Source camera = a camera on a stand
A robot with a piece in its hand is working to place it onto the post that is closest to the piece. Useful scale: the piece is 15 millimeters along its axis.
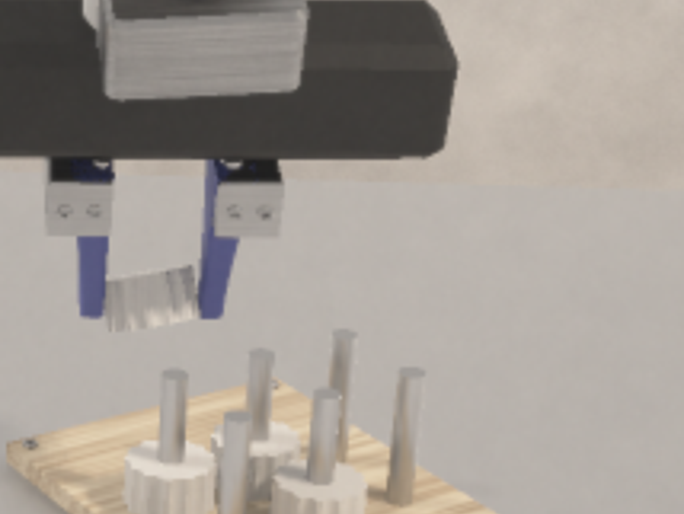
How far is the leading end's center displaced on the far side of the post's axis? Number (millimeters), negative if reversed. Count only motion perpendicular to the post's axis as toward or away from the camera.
-1.3

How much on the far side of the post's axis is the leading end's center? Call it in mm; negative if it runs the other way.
-1.3

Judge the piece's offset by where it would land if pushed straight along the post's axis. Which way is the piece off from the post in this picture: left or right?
left

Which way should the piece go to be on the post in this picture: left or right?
right

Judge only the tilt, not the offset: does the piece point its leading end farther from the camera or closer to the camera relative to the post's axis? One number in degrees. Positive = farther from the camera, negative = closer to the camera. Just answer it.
-19

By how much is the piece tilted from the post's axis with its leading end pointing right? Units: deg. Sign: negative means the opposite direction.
+13

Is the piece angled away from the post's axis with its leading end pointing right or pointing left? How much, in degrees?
Right, 13 degrees
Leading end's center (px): x=154, y=323
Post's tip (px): x=175, y=374
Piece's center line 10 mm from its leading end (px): x=148, y=288
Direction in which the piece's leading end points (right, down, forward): [0.18, 0.98, 0.05]
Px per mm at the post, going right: 3.5
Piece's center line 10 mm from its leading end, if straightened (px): x=156, y=290
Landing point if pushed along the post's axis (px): x=152, y=375
